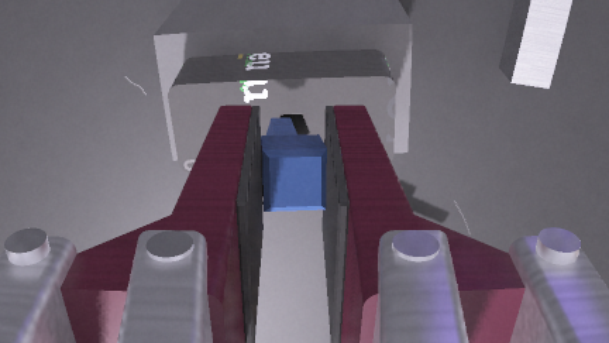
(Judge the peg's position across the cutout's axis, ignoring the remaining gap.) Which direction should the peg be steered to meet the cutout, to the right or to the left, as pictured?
It should be steered to the right.

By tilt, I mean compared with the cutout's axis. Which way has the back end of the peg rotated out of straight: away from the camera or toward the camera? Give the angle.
Toward the camera, 15°

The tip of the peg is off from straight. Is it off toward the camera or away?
away

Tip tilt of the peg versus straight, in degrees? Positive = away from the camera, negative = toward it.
+15°

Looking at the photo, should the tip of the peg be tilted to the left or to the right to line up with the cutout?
To the right.

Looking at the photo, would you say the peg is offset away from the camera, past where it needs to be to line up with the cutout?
No
